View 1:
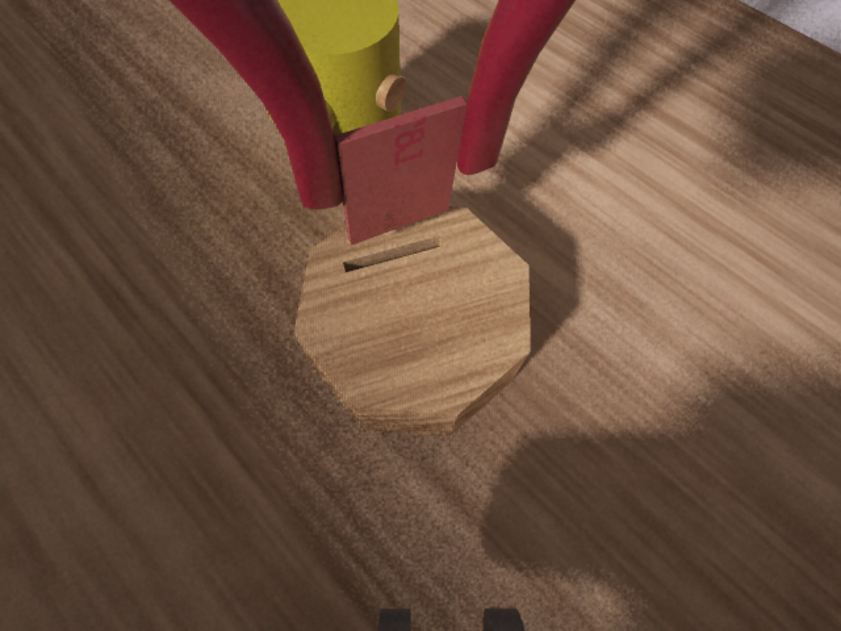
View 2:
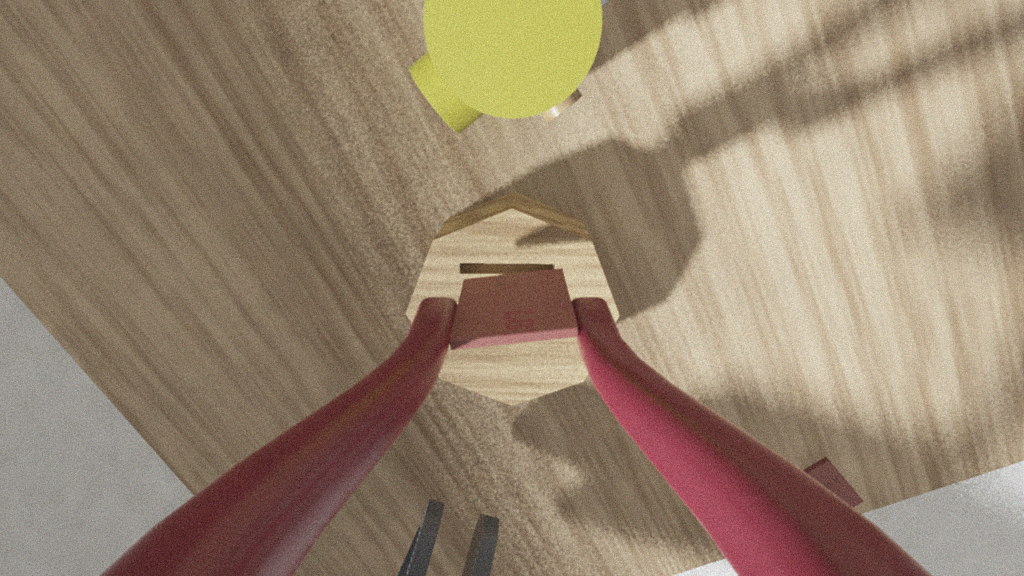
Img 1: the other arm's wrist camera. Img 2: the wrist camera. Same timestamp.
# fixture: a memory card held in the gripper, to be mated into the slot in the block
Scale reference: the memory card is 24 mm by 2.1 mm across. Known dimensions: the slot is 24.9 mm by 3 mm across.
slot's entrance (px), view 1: (393, 253)
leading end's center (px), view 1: (399, 224)
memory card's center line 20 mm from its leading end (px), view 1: (400, 165)
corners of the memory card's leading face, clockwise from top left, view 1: (347, 238), (444, 203), (448, 210), (351, 245)
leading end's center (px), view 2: (513, 277)
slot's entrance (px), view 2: (507, 268)
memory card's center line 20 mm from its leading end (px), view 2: (513, 311)
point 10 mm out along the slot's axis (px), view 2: (505, 281)
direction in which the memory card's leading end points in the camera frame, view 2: [0.00, -0.38, 0.93]
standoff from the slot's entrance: 10.0 mm
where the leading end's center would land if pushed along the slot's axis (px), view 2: (514, 264)
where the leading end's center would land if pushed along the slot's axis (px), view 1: (399, 247)
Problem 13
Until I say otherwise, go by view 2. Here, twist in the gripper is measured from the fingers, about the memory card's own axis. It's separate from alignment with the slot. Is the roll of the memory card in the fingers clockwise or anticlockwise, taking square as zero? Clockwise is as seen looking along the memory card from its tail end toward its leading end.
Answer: anticlockwise
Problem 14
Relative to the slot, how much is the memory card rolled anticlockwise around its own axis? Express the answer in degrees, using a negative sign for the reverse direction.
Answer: 7
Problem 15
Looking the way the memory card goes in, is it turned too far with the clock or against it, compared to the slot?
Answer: Against it
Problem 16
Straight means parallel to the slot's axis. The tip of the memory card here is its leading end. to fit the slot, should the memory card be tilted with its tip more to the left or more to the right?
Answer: right
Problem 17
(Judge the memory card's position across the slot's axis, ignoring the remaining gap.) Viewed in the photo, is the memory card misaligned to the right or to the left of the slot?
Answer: Right
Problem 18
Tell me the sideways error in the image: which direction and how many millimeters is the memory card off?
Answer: Right, 1.8 mm
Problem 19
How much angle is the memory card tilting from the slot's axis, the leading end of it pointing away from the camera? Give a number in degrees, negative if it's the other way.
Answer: -1
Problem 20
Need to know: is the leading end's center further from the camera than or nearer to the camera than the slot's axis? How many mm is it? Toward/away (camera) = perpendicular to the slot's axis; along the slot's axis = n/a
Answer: nearer, 1.4 mm
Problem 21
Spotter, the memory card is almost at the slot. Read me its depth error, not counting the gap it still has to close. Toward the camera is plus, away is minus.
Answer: +1.4 mm
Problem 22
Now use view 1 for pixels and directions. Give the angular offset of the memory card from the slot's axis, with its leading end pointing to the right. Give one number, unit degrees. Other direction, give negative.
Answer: -2
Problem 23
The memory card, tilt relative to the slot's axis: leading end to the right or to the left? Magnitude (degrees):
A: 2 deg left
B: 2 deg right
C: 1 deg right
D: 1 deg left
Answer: A
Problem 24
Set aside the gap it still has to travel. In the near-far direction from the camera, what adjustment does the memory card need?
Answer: Move it nearer the camera.
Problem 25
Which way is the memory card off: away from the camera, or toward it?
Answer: away
